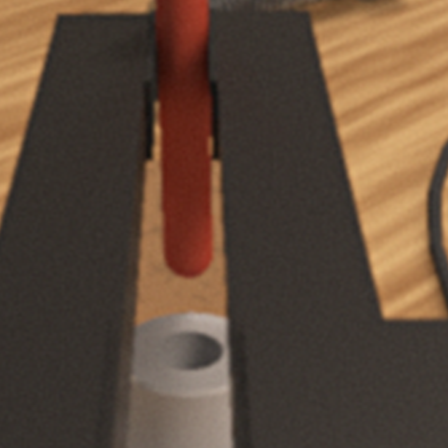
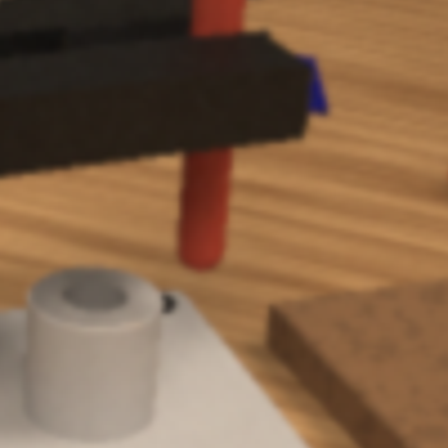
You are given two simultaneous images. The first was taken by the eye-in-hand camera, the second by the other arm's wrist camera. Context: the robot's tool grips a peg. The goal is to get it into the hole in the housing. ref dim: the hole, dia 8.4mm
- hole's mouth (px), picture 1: [188, 350]
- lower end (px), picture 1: [188, 275]
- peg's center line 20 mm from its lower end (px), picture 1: [184, 132]
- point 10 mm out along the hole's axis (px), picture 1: [186, 275]
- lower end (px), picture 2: [198, 269]
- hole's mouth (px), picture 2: [95, 296]
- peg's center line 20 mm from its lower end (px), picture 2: [209, 131]
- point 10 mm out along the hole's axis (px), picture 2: [98, 227]
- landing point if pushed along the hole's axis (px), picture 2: [198, 280]
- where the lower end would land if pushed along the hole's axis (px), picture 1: [189, 286]

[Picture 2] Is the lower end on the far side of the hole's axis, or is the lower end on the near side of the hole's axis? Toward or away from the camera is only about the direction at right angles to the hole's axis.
far side

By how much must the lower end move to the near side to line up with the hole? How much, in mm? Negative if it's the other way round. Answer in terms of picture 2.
7

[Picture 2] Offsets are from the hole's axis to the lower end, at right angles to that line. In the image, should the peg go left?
Yes

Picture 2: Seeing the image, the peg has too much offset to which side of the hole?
The right
